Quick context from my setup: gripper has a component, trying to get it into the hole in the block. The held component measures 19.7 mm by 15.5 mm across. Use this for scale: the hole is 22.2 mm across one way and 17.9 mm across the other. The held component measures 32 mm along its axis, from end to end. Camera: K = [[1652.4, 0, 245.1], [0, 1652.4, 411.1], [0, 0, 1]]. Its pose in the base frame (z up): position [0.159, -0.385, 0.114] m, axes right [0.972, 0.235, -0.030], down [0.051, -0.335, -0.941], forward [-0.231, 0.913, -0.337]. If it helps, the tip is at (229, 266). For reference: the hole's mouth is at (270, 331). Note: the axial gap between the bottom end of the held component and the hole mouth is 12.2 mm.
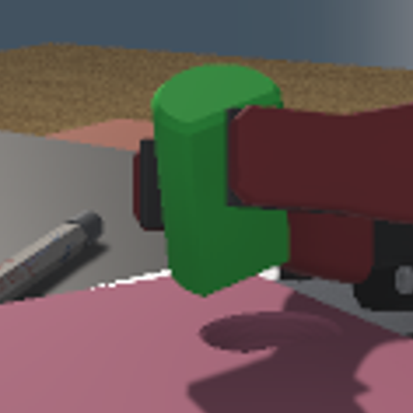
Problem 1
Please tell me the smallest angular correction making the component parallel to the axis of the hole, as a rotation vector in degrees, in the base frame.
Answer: [-22, -4, 0]
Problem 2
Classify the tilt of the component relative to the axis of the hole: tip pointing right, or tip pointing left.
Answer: Right
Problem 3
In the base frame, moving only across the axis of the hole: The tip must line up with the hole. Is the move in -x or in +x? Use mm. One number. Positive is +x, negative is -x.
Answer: 5.5
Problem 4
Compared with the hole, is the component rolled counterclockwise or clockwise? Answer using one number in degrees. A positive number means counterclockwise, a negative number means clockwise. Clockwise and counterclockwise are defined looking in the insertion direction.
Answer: 1
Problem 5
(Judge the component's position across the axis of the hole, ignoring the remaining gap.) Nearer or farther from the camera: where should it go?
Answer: farther
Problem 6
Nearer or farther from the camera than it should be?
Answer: nearer
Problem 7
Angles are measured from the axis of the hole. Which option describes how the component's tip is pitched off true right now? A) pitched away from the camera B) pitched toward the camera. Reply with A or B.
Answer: A
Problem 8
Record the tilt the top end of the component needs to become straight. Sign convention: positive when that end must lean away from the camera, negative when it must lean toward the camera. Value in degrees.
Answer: 23°
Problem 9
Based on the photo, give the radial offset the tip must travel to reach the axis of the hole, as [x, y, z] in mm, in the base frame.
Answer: [5.5, 4.5, 0.0]
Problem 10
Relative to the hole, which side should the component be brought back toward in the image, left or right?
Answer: Right
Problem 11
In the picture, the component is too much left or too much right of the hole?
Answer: Too much left
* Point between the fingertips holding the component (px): (182, 170)
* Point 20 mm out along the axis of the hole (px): (266, 214)
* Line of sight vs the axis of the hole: 73°
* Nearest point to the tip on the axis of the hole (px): (268, 261)
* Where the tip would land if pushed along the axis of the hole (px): (231, 338)
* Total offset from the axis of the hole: 7.0 mm
